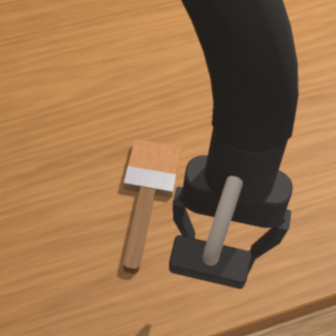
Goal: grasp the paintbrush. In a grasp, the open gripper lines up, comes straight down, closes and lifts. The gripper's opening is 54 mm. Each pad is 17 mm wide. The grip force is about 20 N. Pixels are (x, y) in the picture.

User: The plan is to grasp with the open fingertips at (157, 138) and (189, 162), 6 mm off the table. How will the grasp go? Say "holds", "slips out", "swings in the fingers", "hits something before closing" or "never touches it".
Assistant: slips out
